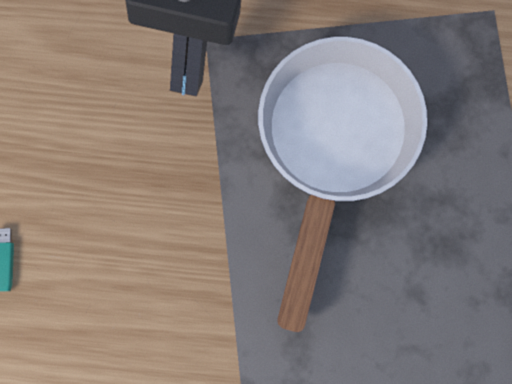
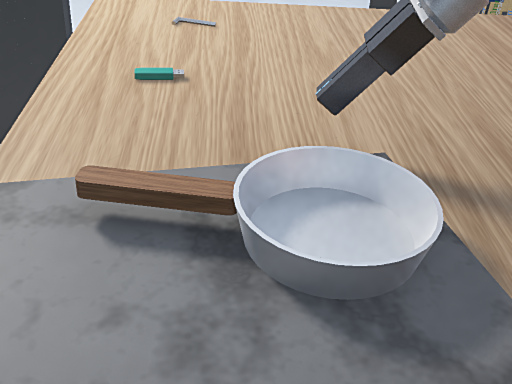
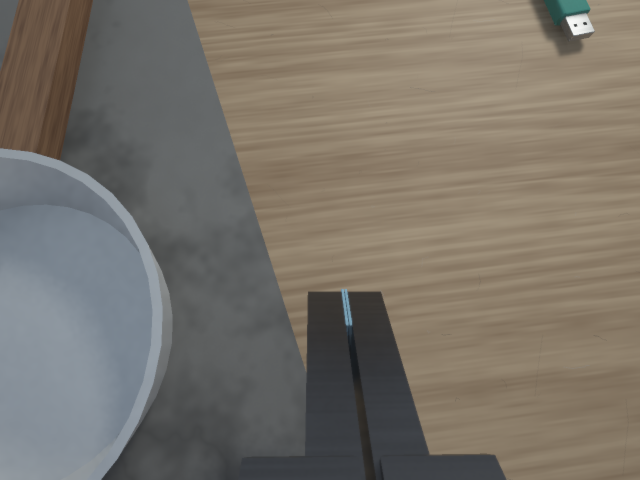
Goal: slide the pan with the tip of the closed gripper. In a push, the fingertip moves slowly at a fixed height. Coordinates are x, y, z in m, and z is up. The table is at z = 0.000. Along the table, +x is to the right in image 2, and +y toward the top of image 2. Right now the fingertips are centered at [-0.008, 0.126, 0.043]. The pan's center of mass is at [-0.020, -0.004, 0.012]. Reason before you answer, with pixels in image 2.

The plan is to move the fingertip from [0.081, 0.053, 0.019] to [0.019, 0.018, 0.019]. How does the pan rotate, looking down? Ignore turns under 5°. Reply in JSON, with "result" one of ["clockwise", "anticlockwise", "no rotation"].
Center of mass: [319, 222]
Path: [442, 177] to [371, 199]
The line of the push goes through the center of mass.
That leaves almost no lever to turn it.
Answer: {"result": "no rotation"}
